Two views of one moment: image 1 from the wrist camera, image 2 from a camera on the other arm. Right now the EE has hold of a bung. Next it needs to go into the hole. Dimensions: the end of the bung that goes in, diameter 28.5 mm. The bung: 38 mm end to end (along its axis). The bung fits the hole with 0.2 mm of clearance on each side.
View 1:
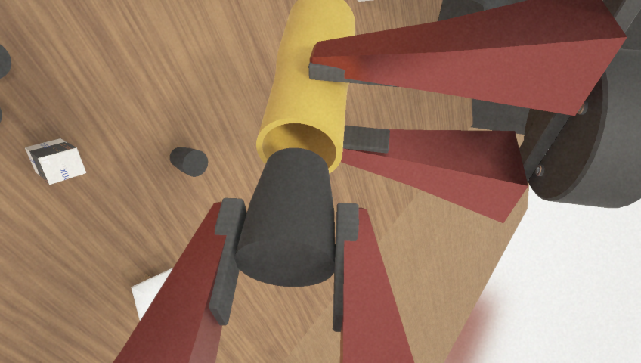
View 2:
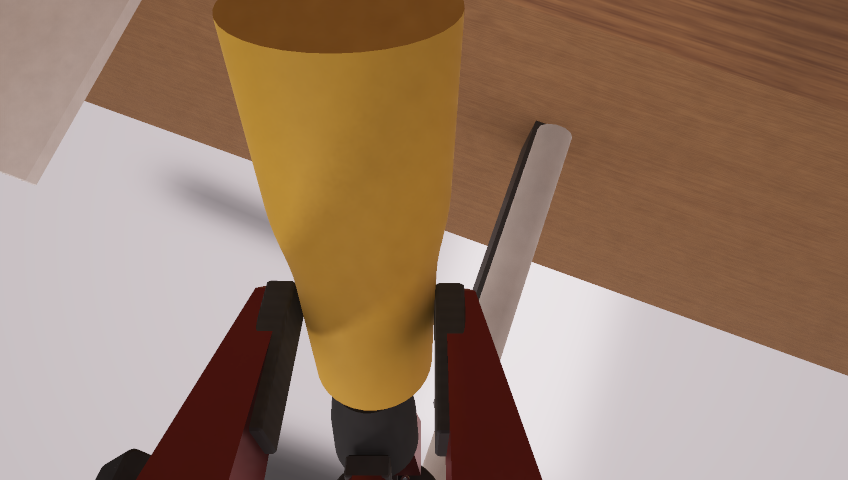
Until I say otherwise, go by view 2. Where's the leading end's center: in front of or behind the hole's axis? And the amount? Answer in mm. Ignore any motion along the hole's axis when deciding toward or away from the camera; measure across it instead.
0 mm
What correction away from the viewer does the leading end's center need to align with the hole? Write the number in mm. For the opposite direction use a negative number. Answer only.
0
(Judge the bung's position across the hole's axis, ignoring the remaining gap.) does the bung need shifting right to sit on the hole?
yes
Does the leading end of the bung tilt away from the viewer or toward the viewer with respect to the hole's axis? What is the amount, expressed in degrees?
Away, 2 deg
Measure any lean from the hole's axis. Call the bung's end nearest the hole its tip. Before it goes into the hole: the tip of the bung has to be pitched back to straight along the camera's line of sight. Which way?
Toward the lens
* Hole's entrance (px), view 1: (299, 151)
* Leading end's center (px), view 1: (297, 169)
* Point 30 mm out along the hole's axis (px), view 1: (287, 214)
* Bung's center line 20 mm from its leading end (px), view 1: (291, 215)
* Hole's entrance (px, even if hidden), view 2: (374, 356)
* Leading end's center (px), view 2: (370, 378)
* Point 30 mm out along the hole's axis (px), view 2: (379, 405)
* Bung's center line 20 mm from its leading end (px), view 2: (373, 411)
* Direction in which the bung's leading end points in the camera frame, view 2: [0.01, -0.74, -0.67]
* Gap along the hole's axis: 11 mm
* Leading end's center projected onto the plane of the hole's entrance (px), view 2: (367, 358)
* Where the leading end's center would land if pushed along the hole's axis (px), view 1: (301, 148)
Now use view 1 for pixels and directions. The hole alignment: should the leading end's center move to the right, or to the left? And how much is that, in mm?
0 mm
